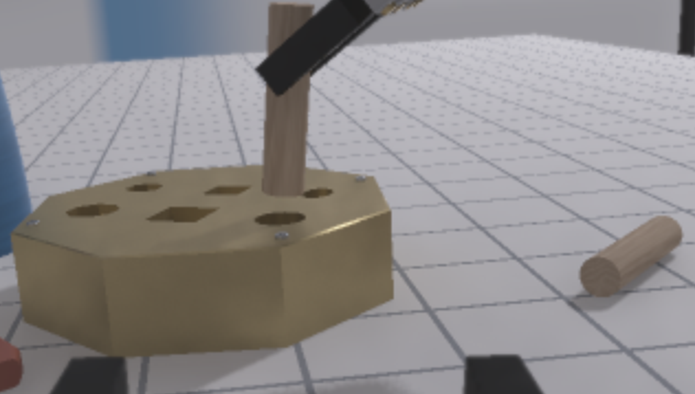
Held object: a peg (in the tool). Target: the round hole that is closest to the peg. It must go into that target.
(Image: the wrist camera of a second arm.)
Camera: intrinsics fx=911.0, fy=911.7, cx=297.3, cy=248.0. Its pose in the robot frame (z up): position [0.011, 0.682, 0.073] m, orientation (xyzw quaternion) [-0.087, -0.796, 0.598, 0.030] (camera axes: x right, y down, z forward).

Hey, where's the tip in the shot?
(282, 191)

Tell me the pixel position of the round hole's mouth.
(279, 218)

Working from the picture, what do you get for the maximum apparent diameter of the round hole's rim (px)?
52 px

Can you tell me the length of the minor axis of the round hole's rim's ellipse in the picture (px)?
13 px

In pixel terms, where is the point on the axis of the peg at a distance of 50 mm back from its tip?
(290, 31)

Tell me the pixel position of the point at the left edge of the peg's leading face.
(261, 190)

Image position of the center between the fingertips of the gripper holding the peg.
(278, 77)

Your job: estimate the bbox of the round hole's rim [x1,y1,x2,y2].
[253, 211, 306, 225]

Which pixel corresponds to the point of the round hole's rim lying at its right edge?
(306, 216)

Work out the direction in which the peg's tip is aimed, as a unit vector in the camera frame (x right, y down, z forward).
[-0.05, 0.95, 0.31]

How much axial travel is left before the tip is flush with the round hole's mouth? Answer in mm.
7.6 mm

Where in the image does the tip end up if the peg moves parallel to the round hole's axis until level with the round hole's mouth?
(284, 214)

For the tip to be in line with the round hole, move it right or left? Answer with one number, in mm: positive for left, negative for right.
1.5

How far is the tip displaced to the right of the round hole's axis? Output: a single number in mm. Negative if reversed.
1.5

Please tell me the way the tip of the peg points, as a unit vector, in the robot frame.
[0.10, -0.04, -0.99]

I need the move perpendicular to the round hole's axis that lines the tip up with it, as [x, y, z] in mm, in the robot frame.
[2.1, 4.3, 0.0]

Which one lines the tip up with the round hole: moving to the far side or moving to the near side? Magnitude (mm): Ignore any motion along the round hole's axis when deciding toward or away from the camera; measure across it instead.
Can't tell exactly from this view: somewhere between 13.0 mm to the near side and 1.0 mm to the near side. A closer look or another angle would help.

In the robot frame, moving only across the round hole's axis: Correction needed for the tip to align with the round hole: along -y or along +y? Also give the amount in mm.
Unclear from this view: probably between 2.0 mm -y and 9.0 mm +y. A closer look or another angle would help.

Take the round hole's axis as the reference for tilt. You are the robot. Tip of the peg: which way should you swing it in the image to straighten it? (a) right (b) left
a

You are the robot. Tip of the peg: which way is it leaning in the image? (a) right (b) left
b

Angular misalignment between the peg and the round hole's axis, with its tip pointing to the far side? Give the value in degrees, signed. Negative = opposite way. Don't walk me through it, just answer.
2

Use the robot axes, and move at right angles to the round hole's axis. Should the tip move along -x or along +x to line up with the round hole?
+x
